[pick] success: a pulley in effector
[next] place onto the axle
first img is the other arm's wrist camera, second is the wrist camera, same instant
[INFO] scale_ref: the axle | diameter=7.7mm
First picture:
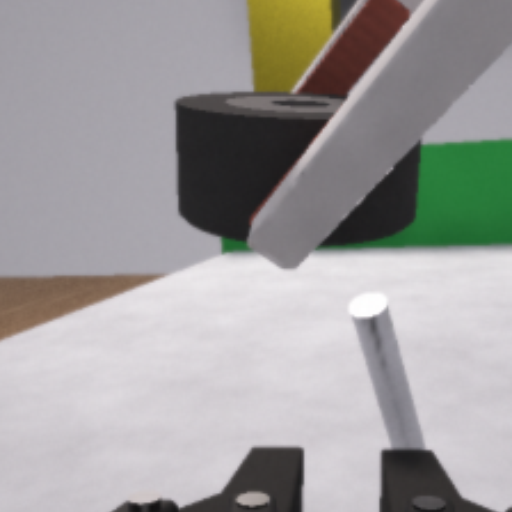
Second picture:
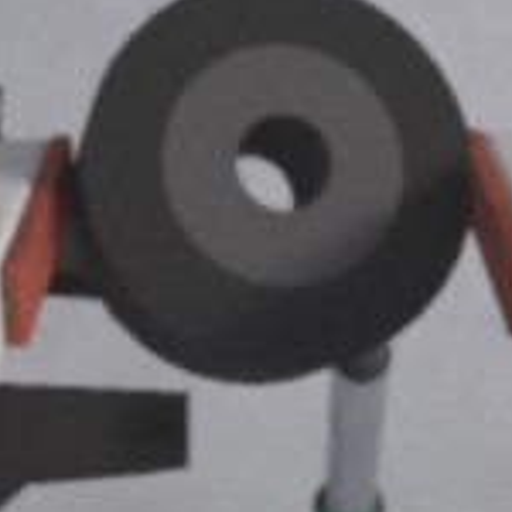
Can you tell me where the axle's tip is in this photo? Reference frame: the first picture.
(368, 304)
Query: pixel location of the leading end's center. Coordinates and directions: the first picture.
(298, 212)
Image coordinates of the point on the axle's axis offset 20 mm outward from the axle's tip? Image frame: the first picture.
(343, 219)
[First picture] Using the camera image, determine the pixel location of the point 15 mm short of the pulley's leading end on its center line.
(300, 121)
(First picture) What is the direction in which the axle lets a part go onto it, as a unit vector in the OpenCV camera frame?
[0.25, 0.85, 0.47]
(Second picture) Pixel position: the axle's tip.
(361, 353)
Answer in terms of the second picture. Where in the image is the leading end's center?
(249, 200)
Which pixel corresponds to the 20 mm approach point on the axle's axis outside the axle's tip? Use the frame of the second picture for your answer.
(366, 282)
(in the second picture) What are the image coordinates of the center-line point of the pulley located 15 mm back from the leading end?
(278, 168)
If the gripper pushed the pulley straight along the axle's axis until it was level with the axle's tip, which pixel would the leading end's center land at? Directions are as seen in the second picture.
(257, 315)
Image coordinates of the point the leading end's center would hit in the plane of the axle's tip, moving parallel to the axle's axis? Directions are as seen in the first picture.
(342, 350)
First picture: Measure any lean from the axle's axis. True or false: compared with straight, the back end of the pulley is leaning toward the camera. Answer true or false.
false
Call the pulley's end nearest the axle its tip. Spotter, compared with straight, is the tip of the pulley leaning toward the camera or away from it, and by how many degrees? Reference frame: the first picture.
Toward the camera, 10°
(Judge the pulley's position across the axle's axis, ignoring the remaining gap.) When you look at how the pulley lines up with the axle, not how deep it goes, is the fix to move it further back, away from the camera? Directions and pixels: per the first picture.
Yes
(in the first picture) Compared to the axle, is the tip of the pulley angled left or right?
Left.
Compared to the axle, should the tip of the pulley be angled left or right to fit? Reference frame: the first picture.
Right.
